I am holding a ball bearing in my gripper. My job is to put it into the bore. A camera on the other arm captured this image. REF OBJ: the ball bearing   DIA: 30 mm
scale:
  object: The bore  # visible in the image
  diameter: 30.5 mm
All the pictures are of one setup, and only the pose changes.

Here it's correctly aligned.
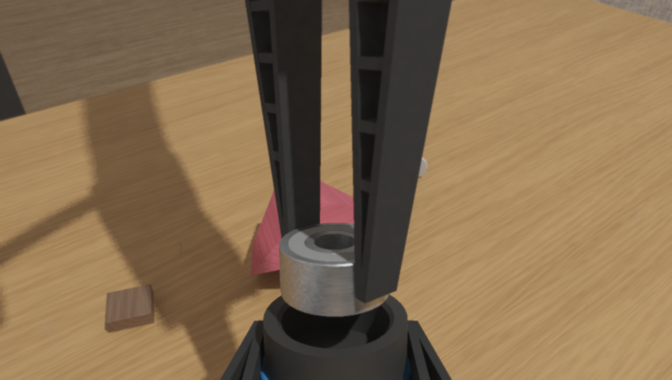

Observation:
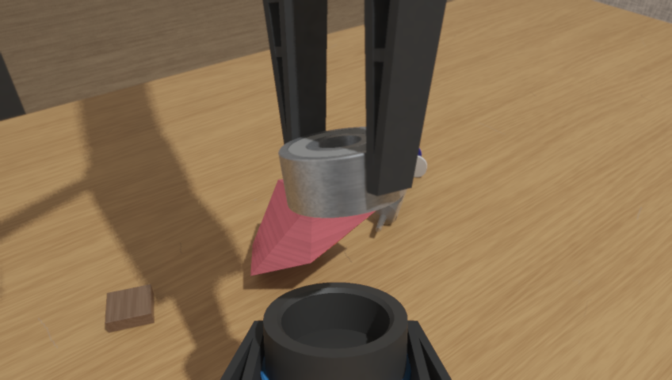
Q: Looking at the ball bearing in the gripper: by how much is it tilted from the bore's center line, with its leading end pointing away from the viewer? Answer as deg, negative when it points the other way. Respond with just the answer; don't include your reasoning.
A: 3

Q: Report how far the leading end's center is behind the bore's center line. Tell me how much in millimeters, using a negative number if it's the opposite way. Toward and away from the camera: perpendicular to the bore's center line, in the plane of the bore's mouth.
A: -3.8
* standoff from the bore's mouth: 36.5 mm

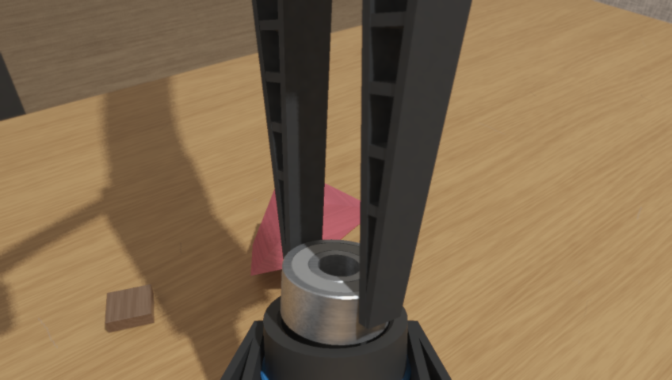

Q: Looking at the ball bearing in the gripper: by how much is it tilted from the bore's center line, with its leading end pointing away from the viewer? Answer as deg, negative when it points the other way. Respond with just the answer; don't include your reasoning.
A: 6

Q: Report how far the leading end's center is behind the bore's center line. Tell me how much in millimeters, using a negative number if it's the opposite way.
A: -2.5
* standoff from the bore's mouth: 3.2 mm

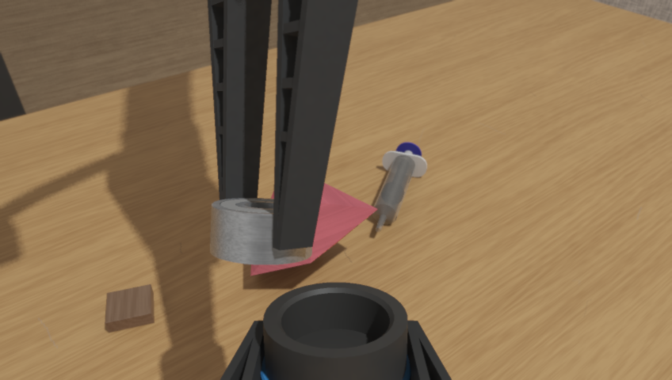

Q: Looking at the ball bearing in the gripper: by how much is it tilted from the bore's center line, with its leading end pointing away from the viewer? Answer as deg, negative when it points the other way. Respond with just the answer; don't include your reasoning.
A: -9

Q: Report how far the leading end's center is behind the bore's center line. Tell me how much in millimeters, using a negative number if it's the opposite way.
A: 14.7
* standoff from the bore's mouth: 13.9 mm

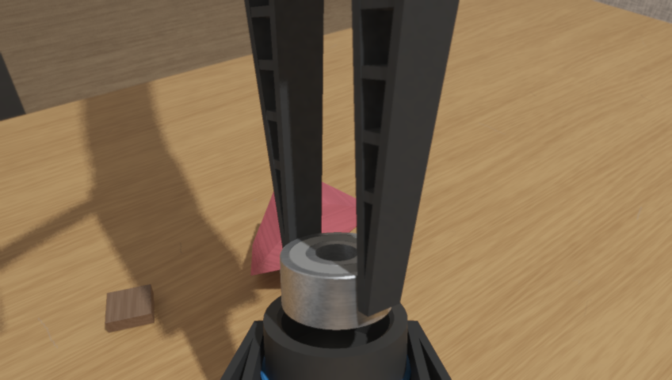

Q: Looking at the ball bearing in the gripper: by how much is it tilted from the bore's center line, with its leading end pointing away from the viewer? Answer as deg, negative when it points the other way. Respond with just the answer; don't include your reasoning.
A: 0

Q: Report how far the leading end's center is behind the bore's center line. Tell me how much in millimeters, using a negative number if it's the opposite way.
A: -3.4
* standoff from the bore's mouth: 6.6 mm

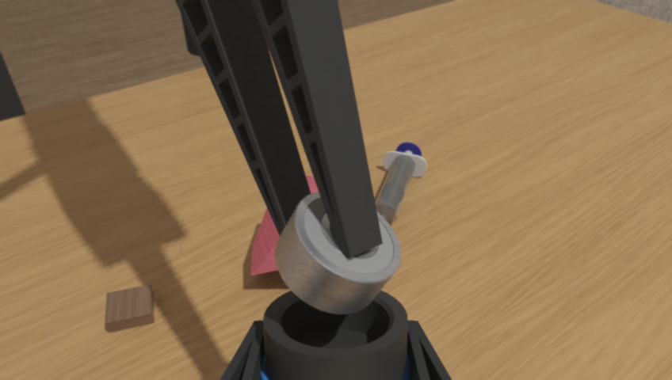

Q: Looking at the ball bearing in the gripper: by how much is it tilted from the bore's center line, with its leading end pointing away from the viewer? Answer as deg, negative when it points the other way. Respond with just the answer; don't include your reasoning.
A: 25

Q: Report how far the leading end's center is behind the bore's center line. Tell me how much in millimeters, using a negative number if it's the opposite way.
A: -1.7
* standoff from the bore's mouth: 15.8 mm

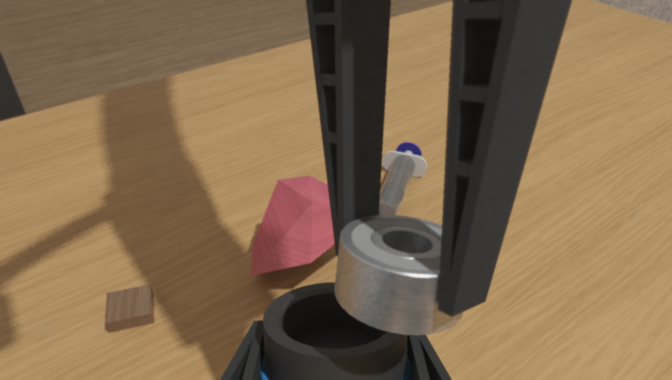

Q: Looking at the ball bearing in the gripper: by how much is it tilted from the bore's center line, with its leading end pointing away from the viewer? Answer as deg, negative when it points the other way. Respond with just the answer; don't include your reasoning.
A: 3

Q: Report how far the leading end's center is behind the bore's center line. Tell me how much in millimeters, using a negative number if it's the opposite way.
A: -20.3
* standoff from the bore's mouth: 17.3 mm

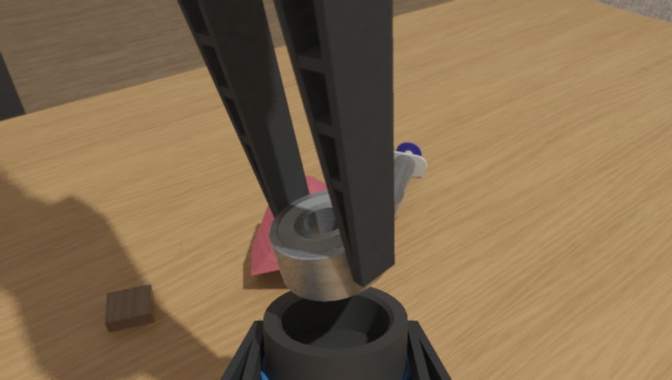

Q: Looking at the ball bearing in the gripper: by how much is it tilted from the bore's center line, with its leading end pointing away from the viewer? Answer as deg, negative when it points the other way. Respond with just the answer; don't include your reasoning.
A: 16

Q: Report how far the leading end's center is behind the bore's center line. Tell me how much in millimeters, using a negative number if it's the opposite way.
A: 0.1
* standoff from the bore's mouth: 16.4 mm
